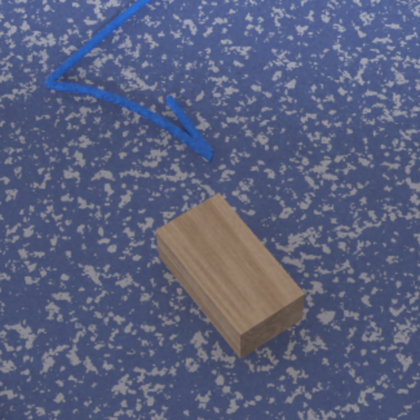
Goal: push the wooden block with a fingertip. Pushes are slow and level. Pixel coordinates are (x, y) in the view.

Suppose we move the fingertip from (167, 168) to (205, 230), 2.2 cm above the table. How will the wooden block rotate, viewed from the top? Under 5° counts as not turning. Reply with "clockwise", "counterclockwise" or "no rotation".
no rotation
